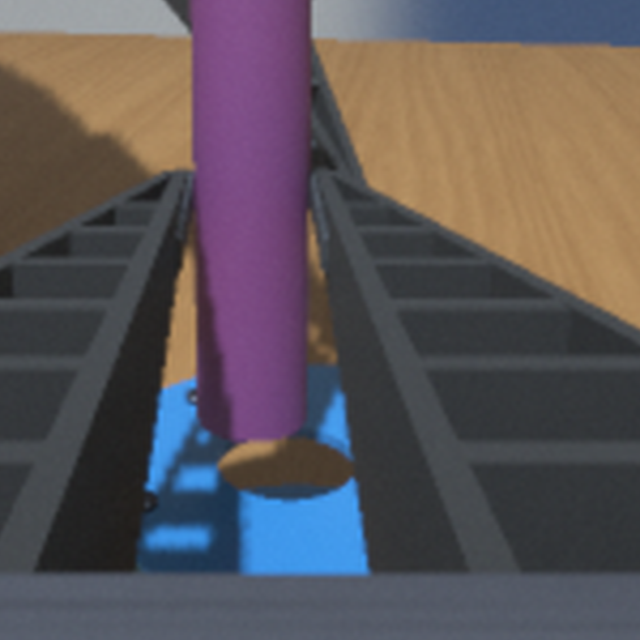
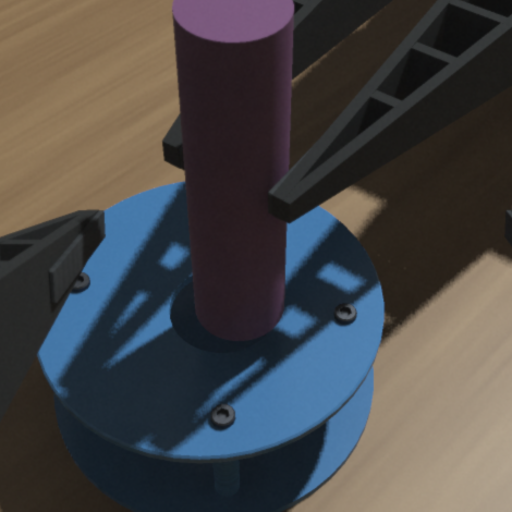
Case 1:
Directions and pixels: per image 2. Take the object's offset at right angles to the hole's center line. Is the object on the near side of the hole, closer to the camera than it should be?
Yes

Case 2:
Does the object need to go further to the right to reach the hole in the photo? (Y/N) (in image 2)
N
